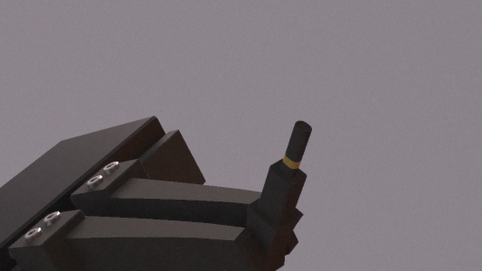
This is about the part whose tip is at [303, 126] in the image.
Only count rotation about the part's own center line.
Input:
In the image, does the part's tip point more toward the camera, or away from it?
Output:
toward
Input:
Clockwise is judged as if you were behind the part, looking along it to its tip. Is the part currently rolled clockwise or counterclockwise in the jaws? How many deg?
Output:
counterclockwise, 15°
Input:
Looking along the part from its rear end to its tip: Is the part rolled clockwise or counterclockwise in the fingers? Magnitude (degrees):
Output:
counterclockwise, 15°
